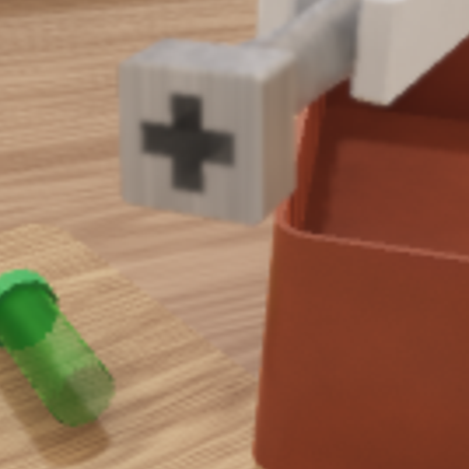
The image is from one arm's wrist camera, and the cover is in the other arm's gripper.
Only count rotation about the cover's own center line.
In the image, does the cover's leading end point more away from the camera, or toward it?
toward
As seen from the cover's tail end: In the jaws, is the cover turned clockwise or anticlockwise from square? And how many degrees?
clockwise, 5°
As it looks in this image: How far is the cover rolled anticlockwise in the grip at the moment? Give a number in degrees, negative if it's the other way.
5
